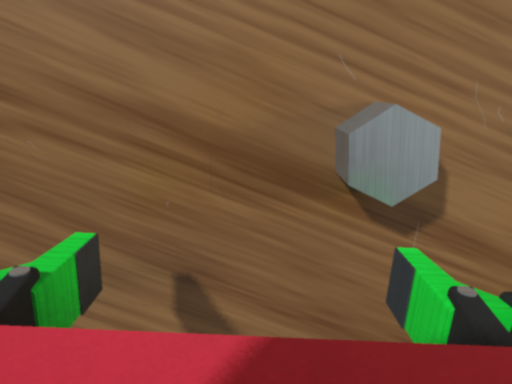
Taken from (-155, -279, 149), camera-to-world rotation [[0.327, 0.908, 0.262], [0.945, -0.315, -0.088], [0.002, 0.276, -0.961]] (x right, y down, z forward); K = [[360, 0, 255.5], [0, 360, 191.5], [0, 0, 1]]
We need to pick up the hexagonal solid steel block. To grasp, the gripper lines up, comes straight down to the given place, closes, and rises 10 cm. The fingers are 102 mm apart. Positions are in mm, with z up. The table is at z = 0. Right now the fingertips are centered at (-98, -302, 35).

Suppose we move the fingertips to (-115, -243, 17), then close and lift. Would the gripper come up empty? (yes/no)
no
